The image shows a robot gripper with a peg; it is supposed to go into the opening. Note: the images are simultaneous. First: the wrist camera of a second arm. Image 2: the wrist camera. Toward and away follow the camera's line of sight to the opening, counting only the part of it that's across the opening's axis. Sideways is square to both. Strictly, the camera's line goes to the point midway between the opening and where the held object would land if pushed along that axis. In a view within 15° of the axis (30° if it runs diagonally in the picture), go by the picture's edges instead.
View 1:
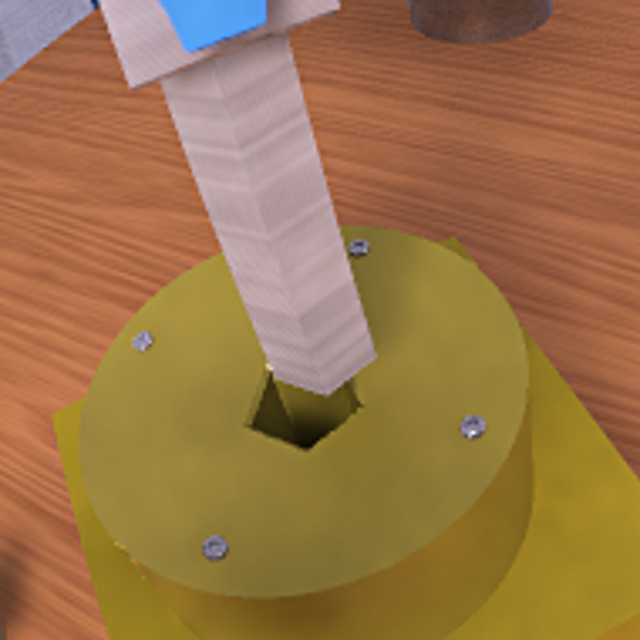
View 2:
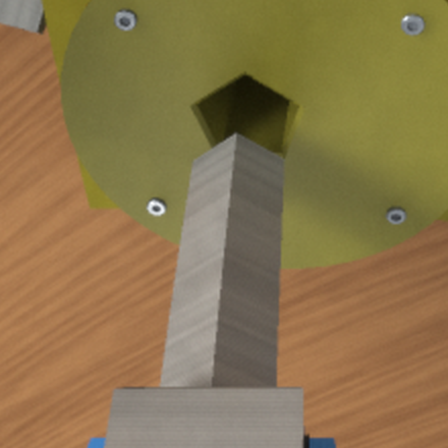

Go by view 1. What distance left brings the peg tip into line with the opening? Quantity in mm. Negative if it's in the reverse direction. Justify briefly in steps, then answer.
Tip at (325, 356), opening at (303, 398)
Gap along the axis ≈ 9.2 mm
Pushed straight in, it lands at (335, 388)
Its miss has a component of 33.0 px right
Scale that way ≈ 5.41 px/mm
Offset = 33.0 / 5.41 = 6.1 mm
=> 6.1
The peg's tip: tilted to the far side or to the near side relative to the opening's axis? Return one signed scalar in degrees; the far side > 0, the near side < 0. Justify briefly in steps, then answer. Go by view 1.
Tip at (325, 356)
50 mm back along its center line: (244, 113)
If it were straight, that would be at (258, 120)
The difference has a component of 11.7 px to the far side
At about 3.63 px/mm, that's 11.7 / 3.63 = 3.2 mm
Its rear end leans asin(3.2 / 50) = 4° that way, so its tip points to the near side
=> -4
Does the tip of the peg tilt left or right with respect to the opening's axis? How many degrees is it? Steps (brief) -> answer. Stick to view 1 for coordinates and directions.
Tip at (325, 356)
50 mm back along its center line: (244, 113)
If it were straight, that would be at (258, 120)
The difference has a component of 11.7 px left
At about 7.17 px/mm, that's 11.7 / 7.17 = 1.6 mm
Its rear end leans asin(1.6 / 50) = 2° that way, so its tip points right
=> 2° right
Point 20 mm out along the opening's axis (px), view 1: (277, 324)
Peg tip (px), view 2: (239, 171)
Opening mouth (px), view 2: (247, 121)
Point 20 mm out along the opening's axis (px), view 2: (235, 183)
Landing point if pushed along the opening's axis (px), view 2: (245, 143)
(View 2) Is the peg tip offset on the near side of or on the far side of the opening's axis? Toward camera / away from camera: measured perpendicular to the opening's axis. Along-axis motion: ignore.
Far side
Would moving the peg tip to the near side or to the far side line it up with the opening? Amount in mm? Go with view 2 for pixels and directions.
6.1 mm to the near side
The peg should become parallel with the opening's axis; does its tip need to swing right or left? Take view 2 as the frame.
Right
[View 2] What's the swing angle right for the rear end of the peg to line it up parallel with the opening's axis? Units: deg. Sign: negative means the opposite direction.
-3
